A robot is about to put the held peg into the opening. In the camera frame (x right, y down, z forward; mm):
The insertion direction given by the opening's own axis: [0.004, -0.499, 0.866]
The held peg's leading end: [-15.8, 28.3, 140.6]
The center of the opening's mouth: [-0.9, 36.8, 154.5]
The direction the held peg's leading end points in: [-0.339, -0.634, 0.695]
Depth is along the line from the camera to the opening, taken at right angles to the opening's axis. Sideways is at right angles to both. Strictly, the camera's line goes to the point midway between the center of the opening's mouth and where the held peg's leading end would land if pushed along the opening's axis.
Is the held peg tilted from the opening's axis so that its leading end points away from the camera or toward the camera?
toward

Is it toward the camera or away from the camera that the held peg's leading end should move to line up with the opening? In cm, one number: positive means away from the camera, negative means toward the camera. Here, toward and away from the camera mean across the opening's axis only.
+1.30

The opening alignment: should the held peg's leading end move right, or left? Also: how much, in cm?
right, 1.60 cm

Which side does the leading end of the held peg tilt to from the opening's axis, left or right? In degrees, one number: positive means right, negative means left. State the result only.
-21
